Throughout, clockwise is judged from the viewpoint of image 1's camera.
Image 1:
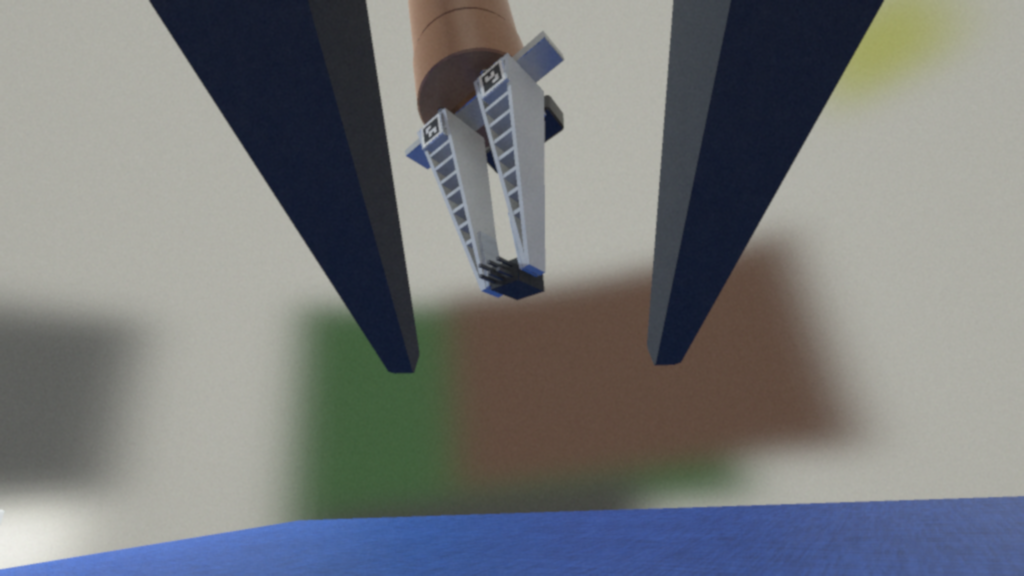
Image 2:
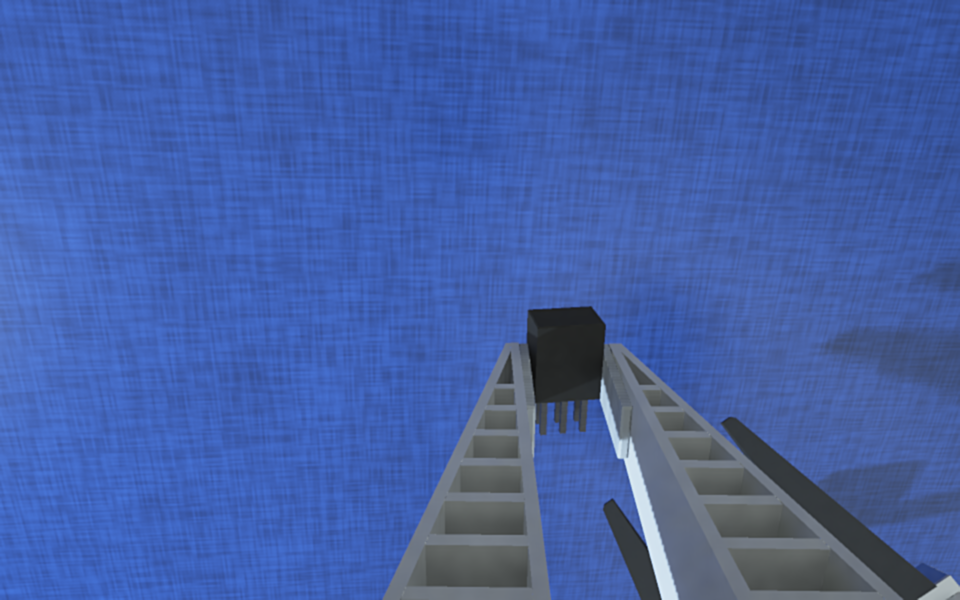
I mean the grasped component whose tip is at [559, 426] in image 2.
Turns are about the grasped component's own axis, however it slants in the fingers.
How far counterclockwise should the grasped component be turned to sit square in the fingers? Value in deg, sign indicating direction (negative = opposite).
+9
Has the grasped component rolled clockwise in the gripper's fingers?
Yes
